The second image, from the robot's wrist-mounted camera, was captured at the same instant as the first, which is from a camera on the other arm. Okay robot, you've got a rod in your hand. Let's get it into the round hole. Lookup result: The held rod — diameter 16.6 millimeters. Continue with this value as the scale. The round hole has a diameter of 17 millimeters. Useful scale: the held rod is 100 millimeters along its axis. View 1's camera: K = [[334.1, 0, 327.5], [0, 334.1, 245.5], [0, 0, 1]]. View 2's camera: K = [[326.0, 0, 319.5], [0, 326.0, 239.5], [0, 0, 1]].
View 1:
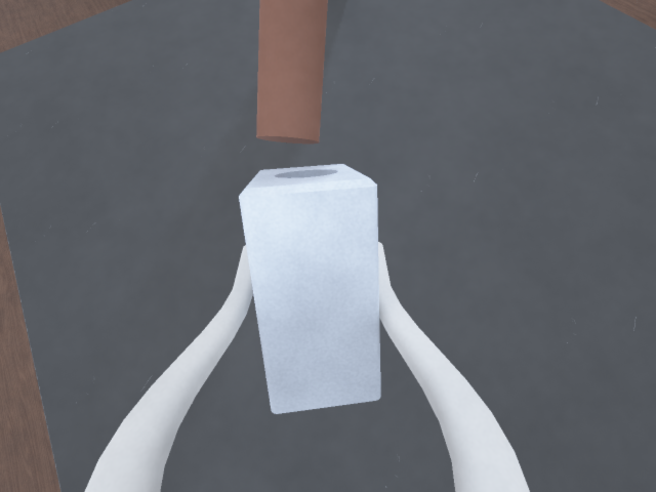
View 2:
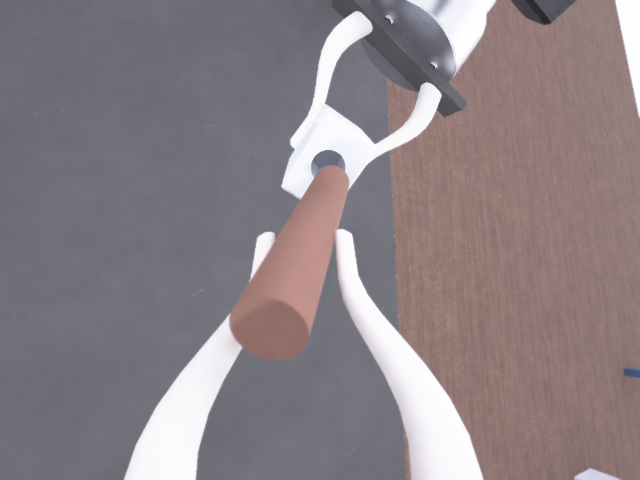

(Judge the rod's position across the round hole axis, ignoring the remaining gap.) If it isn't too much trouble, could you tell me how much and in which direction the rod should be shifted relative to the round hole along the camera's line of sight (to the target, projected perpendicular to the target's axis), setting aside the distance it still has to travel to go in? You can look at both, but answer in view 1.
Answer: 3 mm toward the camera
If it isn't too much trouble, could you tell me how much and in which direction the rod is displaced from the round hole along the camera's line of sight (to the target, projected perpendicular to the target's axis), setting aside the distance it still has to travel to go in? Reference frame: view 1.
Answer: 3 mm away from the camera
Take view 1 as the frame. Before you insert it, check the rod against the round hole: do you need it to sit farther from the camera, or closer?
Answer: Closer
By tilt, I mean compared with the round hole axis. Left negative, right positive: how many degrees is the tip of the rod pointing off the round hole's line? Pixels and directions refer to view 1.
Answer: -8.3°
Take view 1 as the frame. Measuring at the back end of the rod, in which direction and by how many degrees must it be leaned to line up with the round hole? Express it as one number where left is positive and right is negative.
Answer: +8.3°
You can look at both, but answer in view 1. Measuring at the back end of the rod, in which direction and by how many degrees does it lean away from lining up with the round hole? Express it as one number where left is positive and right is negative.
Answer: -8.3°
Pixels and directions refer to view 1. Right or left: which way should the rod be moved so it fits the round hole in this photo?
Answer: right
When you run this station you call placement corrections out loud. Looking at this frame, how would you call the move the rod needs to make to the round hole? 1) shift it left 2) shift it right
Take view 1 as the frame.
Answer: 2
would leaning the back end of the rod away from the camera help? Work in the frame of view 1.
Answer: no
